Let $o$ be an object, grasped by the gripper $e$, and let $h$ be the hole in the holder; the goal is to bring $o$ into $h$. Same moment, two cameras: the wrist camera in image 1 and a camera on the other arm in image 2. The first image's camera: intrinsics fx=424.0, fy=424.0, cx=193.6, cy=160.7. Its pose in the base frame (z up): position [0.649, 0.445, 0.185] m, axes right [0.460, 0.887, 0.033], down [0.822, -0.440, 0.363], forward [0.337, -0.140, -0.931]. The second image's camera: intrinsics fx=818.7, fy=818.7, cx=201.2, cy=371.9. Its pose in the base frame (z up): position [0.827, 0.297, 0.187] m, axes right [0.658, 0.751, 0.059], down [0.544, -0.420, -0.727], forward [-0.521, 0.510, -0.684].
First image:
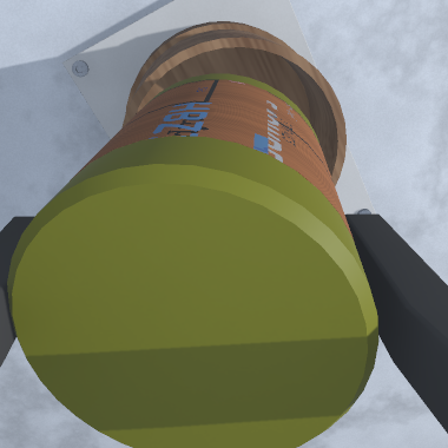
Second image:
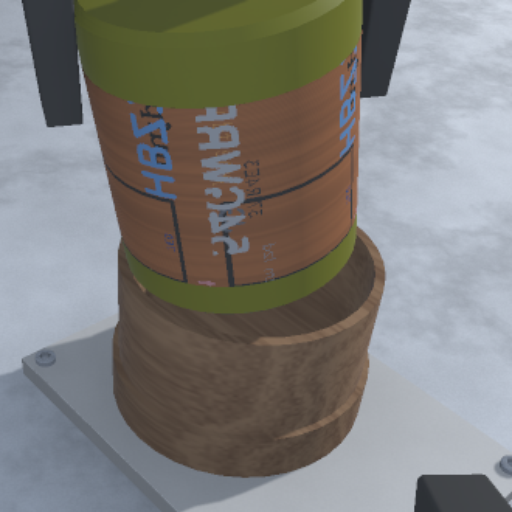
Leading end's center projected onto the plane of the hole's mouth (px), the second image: (237, 263)
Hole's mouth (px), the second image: (251, 256)
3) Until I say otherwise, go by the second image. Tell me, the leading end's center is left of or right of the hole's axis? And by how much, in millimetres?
Left, 3.7 mm
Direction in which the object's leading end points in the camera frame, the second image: [0.12, 0.68, 0.73]
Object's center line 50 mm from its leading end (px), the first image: (197, 267)
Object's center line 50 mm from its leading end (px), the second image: (221, 63)
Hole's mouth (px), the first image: (233, 155)
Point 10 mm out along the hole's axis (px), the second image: (255, 226)
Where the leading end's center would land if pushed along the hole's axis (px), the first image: (218, 161)
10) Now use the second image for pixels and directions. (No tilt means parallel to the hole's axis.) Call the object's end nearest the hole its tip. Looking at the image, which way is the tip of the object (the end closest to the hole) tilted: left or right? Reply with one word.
right
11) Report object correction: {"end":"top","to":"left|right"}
{"end":"top","to":"right"}
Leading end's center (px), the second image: (239, 240)
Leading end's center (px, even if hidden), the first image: (220, 170)
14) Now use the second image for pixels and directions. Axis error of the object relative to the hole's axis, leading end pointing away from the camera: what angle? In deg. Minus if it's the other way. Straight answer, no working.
5
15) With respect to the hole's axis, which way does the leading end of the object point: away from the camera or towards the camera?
Away
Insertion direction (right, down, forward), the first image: [-0.03, -0.36, 0.93]
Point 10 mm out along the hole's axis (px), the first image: (237, 166)
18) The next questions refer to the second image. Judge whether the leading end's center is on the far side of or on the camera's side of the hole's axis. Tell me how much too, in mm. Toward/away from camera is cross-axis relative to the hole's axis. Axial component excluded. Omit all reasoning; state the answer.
Camera's side, 3.9 mm
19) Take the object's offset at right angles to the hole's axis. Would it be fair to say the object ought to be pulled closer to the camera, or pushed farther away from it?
pushed
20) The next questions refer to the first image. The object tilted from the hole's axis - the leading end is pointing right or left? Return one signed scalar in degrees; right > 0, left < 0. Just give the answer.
10
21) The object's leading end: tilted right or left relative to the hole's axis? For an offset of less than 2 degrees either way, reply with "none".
Right
